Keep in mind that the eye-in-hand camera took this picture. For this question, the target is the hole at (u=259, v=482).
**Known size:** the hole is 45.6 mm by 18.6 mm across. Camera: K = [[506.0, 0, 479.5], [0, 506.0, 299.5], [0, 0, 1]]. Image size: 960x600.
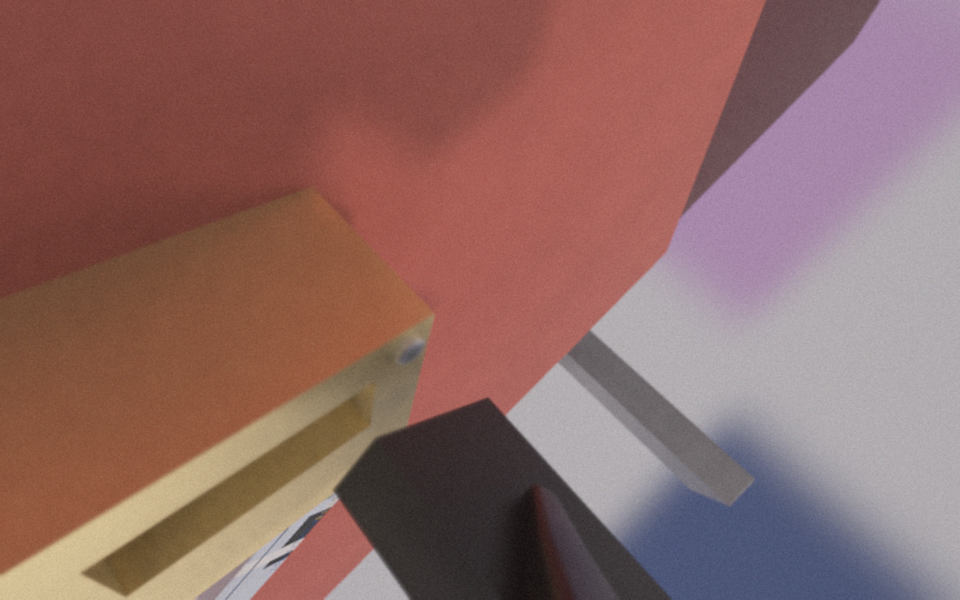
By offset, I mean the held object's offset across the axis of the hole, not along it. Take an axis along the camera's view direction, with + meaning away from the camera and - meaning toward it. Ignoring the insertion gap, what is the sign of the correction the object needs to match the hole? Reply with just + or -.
-
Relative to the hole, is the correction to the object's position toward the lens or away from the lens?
Toward the lens
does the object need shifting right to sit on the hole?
no
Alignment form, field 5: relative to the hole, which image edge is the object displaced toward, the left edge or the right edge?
Right edge
